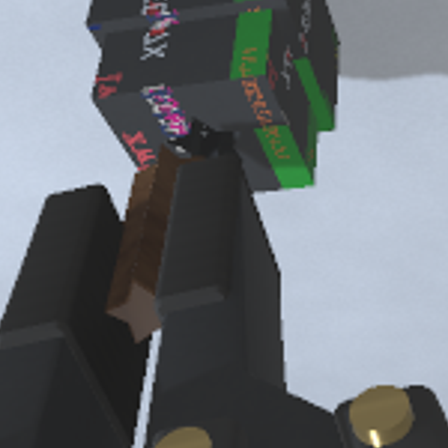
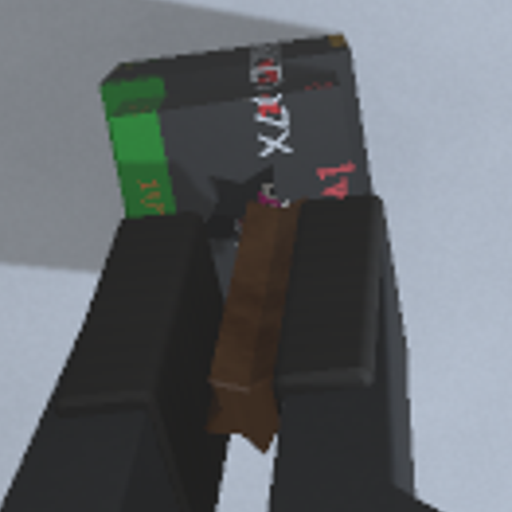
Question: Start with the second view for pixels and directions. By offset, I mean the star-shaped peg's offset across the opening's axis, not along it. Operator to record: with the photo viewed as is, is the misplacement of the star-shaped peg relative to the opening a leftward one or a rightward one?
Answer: Rightward
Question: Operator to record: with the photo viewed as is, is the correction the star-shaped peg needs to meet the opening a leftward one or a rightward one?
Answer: Leftward
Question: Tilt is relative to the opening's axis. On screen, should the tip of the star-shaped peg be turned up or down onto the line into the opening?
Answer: down
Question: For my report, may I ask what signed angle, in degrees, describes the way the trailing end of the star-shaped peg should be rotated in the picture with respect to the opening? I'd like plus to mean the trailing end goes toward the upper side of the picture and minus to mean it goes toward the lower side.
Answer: +19.3°
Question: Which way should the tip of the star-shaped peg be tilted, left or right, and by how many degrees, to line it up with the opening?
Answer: Left, 6.6 degrees
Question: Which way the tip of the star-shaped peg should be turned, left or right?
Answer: It should be turned to the left.
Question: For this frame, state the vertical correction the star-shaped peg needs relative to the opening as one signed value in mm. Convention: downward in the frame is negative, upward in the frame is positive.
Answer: +0.7 mm
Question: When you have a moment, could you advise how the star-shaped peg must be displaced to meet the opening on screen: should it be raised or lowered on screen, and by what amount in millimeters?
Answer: Raised, 0.7 mm
